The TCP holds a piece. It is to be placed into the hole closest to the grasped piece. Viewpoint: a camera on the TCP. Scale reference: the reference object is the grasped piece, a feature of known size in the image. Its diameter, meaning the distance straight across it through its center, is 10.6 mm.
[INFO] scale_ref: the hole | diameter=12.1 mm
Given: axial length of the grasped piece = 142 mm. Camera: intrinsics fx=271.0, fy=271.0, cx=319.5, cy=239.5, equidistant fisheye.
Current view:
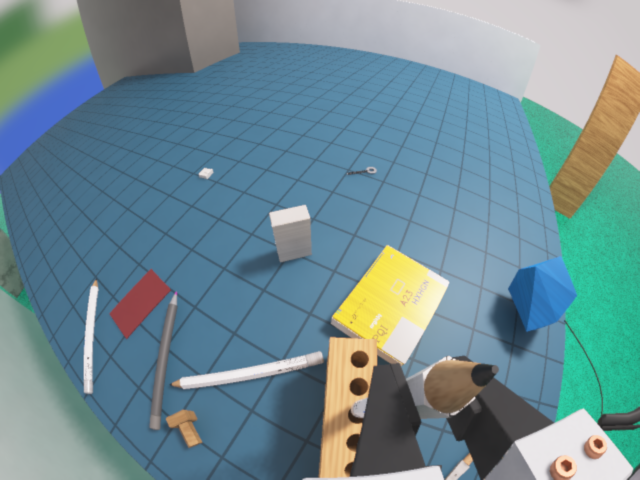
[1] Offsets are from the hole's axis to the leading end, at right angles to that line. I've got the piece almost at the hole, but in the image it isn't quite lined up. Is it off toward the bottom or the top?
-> top

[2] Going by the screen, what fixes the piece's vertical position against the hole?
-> Bring it lower

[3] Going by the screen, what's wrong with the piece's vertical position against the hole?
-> It's high
